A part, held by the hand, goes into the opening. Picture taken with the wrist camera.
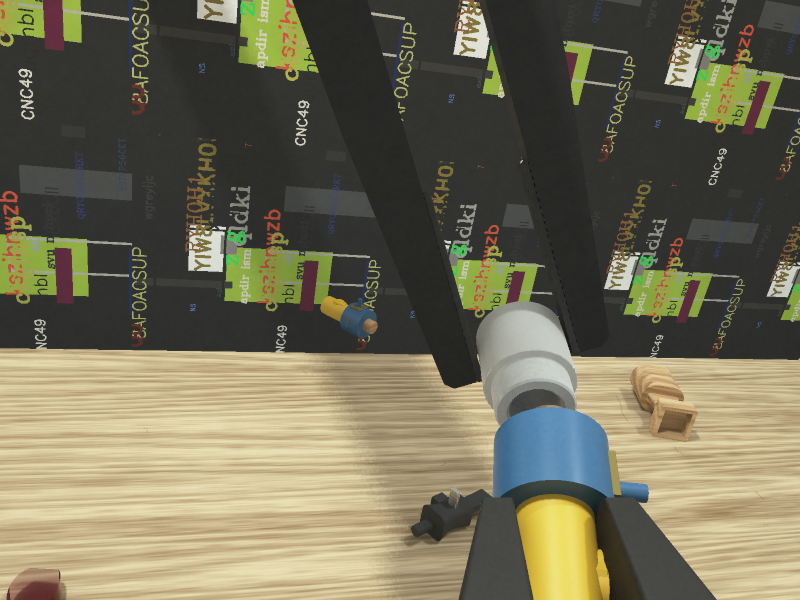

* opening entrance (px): (535, 410)
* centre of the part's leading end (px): (548, 420)
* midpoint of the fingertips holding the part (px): (550, 525)
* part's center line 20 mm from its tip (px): (553, 509)
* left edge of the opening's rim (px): (509, 416)
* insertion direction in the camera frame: [0.00, -0.57, 0.82]
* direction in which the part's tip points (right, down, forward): [0.12, -0.64, 0.76]
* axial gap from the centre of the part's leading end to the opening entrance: 2.4 mm
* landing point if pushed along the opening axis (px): (546, 411)
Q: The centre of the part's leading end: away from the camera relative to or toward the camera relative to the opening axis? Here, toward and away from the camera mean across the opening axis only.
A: away
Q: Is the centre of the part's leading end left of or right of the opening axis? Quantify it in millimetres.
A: 2.0 mm right
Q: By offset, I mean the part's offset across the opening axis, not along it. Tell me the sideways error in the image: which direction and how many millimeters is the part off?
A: Right, 2.0 mm
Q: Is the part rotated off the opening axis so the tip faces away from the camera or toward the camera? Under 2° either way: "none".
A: toward
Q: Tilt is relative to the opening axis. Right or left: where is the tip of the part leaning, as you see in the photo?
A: right
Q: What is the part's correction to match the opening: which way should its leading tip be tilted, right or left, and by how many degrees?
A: Left, 8 degrees
